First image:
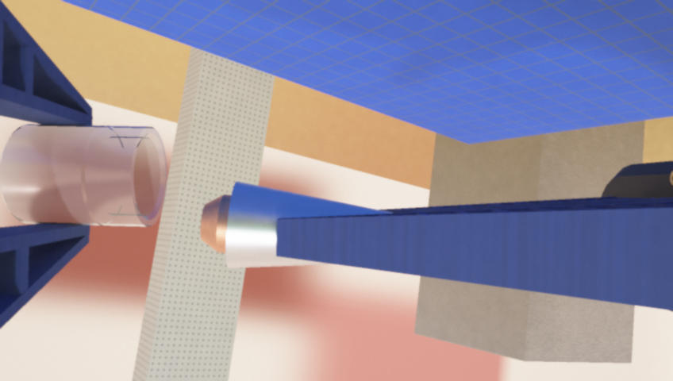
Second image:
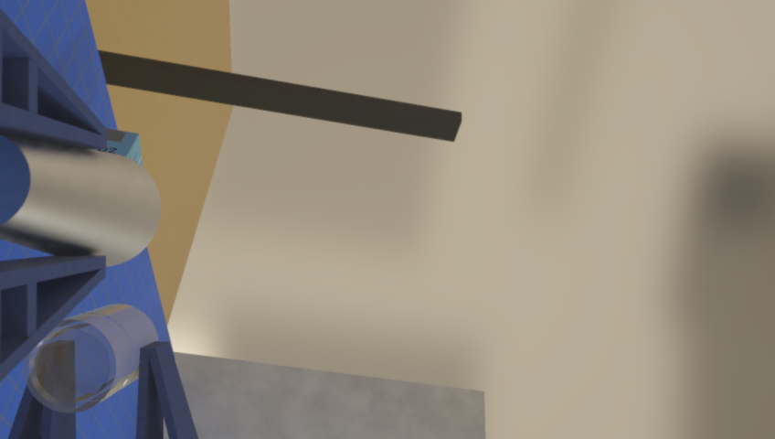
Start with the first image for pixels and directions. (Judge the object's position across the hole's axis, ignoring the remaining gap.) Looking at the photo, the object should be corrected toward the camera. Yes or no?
Yes

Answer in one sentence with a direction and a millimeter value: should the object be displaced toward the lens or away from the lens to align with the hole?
It should be displaced 31.9 mm toward the lens.

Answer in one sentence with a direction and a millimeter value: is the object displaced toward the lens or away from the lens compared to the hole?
It is displaced 31.9 mm away from the lens.

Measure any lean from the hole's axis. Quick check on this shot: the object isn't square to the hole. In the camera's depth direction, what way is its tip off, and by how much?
Toward the camera, 5°

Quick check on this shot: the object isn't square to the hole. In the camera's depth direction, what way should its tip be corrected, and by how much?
Away from the camera, 5°

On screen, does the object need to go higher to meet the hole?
Yes

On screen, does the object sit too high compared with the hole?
No

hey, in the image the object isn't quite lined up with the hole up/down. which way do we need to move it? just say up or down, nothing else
up

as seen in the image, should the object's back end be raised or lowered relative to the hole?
it should be raised.

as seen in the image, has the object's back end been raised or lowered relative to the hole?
it's been lowered.
